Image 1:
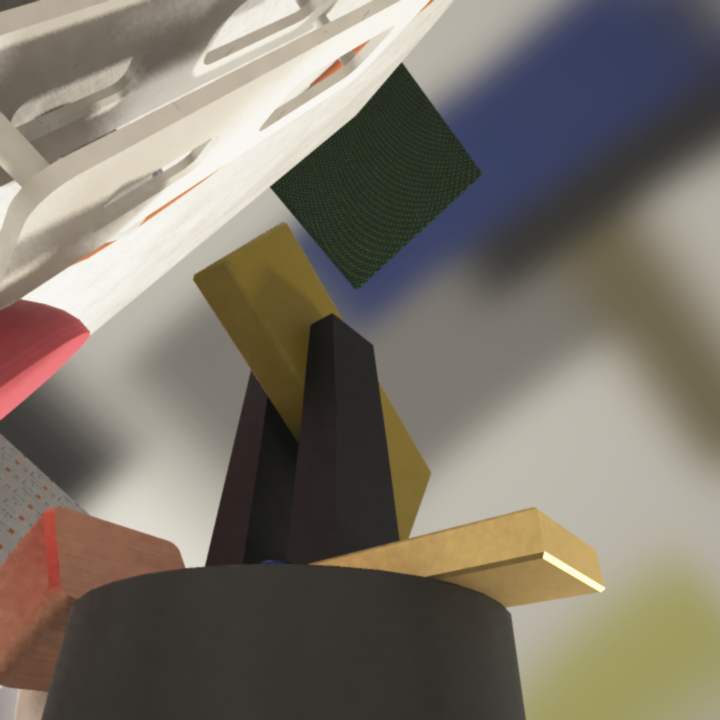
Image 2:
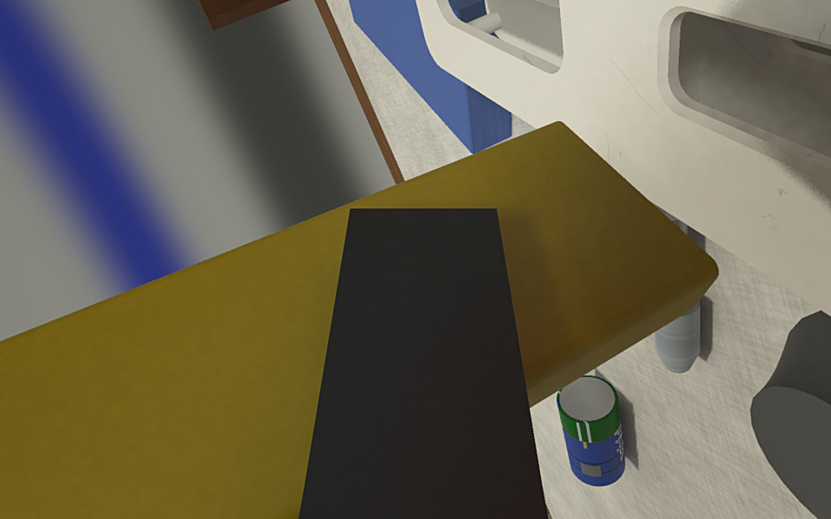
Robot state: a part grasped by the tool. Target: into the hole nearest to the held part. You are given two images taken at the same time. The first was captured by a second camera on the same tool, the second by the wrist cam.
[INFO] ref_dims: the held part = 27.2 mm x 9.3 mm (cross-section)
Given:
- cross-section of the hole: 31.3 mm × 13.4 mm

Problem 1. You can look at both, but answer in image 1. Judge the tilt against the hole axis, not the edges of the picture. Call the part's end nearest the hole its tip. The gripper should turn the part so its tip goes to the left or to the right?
So the tip goes to the left.

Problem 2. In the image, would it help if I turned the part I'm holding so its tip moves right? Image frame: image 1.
No

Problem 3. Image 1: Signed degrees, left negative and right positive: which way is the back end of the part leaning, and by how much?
-10°

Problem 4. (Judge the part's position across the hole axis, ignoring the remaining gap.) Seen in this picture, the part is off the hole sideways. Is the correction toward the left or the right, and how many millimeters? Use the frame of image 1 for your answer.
Toward the left, 4 mm

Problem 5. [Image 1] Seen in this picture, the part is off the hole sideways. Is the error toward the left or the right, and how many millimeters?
Toward the right, 4 mm

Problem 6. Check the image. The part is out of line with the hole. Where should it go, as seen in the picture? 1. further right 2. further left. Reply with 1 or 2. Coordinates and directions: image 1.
2

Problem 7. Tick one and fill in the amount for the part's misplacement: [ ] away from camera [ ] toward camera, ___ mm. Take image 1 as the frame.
Toward camera, 6 mm

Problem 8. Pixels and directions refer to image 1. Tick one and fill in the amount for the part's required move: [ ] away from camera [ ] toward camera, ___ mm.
Away from camera, 6 mm

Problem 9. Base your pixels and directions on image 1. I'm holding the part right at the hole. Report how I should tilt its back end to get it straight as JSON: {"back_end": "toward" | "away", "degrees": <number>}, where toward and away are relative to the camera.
{"back_end": "toward", "degrees": 3}

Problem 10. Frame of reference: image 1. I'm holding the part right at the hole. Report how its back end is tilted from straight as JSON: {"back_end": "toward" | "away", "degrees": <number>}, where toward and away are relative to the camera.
{"back_end": "away", "degrees": 3}
